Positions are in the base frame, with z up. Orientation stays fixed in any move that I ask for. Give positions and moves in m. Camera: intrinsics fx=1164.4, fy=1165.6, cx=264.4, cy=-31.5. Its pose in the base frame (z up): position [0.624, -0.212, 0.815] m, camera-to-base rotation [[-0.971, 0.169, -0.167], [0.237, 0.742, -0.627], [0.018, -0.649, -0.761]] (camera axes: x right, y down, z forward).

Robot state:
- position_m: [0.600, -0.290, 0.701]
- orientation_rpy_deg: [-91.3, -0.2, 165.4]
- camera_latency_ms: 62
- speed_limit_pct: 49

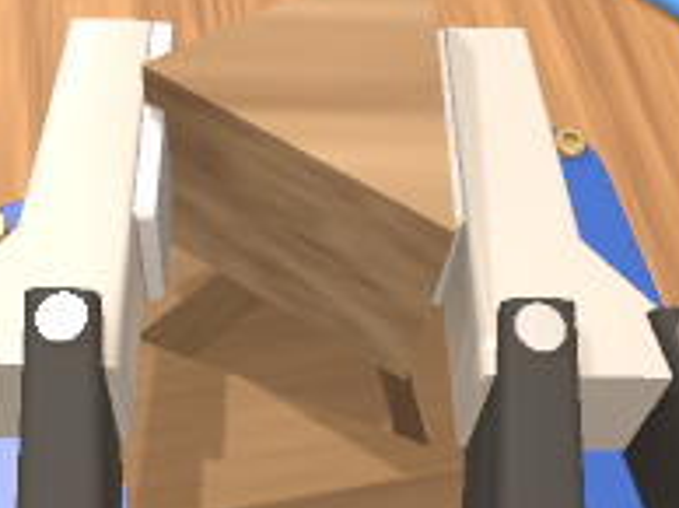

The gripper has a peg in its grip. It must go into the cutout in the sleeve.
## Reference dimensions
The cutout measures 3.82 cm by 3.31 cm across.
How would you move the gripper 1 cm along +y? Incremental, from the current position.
[0.000, 0.010, 0.000]

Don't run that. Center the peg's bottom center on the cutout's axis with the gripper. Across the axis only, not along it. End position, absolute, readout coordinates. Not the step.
[0.603, -0.283, 0.701]

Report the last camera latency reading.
62 ms
